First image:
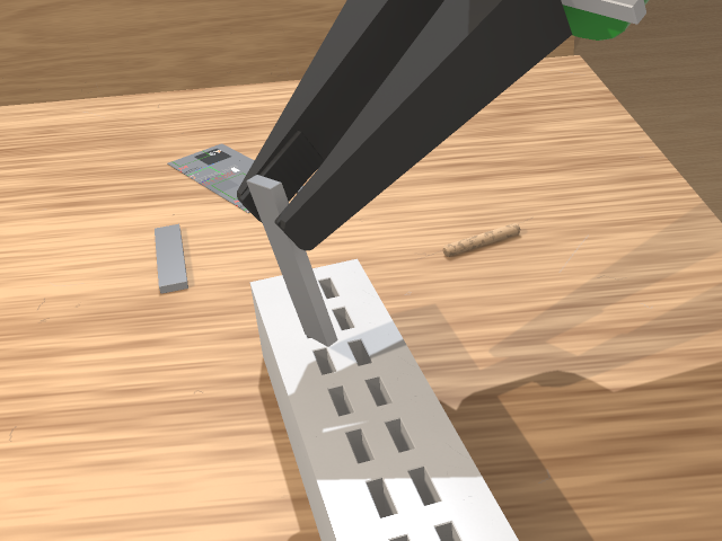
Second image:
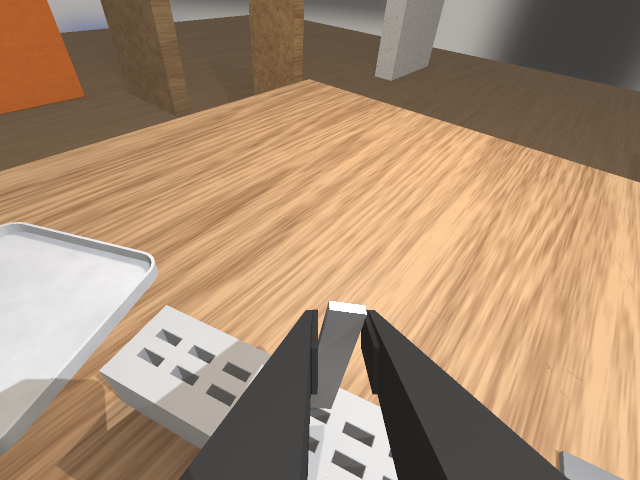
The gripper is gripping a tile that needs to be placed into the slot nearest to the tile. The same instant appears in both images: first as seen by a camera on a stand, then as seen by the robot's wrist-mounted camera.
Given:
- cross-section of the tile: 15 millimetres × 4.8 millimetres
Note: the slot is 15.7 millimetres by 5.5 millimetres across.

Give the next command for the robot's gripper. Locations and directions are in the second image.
Swing the tile's tail end 6 degrees left and 9 degrees to the near side, pivoting on its bottom. Twist it 24 degrees clockwise, as seen from its tail end. Then slide it straight in.
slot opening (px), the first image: [324, 360]
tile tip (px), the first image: [321, 337]
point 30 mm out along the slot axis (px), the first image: [316, 296]
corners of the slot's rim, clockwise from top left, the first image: [312, 350], [326, 347], [336, 370], [322, 374]
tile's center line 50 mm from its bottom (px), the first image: [280, 226]
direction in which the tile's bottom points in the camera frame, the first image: [0.26, 0.82, 0.51]
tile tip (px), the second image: [316, 403]
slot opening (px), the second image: [314, 411]
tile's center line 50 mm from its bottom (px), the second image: [337, 337]
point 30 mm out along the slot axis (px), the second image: [318, 385]
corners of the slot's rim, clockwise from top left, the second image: [303, 400], [330, 413], [326, 423], [298, 409]
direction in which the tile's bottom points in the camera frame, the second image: [-0.19, 0.82, 0.54]
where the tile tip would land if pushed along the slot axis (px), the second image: [315, 411]
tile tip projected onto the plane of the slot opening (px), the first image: [324, 360]
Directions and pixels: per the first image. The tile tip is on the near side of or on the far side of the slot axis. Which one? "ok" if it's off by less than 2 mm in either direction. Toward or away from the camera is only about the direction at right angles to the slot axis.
ok
